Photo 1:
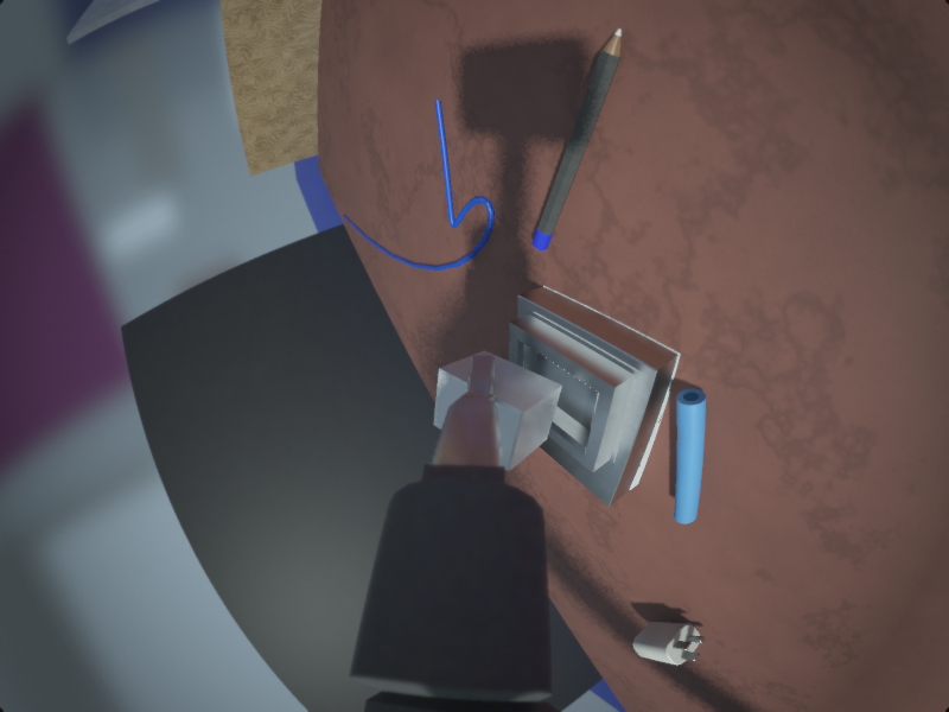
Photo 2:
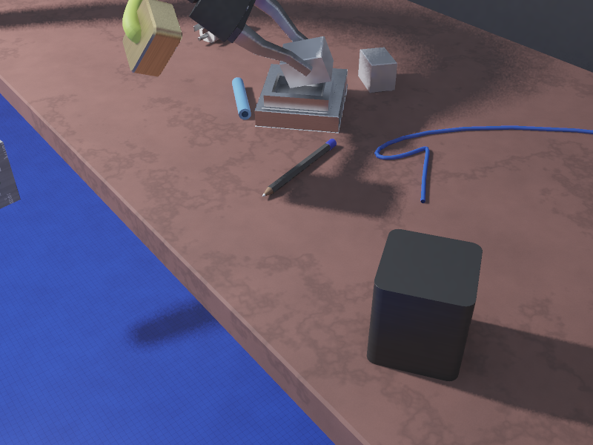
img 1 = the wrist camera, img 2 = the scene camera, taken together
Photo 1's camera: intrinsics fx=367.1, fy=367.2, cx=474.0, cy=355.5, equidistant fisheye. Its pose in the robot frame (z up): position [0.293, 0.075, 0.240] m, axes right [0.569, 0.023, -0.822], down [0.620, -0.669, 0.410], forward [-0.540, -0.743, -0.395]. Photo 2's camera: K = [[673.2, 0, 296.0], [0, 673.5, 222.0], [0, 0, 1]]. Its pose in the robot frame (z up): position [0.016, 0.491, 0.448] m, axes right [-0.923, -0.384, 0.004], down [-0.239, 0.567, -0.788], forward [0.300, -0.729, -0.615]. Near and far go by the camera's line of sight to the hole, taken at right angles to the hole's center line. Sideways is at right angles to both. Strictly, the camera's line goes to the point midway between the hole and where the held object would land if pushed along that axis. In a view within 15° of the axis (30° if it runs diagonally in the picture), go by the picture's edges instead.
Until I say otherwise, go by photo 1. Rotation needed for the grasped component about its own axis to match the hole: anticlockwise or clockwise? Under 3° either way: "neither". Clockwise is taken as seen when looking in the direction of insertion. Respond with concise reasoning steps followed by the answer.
Across its leading end, its midline runs from (482, 377) to (553, 411)
Matched to the hole, that would run from (482, 377) to (553, 411)
So it's rolled about 0°
So: neither
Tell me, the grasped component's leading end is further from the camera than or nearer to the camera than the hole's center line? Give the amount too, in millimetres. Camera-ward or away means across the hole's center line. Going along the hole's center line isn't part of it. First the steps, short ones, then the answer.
Photo 1: leading end at (516, 393), hole at (551, 396)
Photo 2: leading end at (312, 74), hole at (299, 84)
Let g be the gap along the axis, d the offset away from photo 1's camera, and s the offset downward in photo 1
s ≈ -8.4 mm
In photo 1 it looks 13.1 mm out along the axis: 0.82 g + 0.57 d + 0.02 s = 13.1
In photo 2 it looks 11.8 mm across the axis (right is positive): 0.76 d - 0.65 s = 11.8
Solving: g = 10.4 mm, d = 8.3 mm
So: further, 8.3 mm
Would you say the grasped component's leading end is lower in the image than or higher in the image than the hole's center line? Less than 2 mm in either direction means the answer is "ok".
higher
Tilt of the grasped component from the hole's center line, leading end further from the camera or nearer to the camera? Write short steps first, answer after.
If it were straight, the grasped component would be seen about 60° from end-on
It's seen about 39° from end-on
Its back end leans 60 - 39 = 21° nearer to the camera, so its leading end points further from the camera
So: further
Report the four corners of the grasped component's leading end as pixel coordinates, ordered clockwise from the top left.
(487, 352), (560, 385), (546, 436), (479, 400)
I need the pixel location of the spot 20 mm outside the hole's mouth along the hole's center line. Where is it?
(516, 415)
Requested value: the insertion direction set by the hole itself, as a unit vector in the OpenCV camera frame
[0.83, -0.34, 0.45]
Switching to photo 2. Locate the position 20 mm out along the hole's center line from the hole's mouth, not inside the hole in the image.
(299, 65)
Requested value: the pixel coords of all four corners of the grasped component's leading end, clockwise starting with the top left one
(294, 68), (332, 61), (330, 81), (291, 87)
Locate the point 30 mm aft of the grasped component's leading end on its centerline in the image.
(302, 51)
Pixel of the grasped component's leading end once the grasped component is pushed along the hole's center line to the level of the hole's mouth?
(312, 84)
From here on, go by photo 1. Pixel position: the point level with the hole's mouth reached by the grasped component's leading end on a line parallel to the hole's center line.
(534, 385)
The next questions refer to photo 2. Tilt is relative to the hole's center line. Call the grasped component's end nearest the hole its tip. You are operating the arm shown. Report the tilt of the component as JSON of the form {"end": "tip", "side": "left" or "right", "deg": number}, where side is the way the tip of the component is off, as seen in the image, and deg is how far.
{"end": "tip", "side": "right", "deg": 18}
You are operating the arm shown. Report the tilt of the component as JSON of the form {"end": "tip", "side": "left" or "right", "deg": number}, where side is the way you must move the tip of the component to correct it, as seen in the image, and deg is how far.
{"end": "tip", "side": "left", "deg": 18}
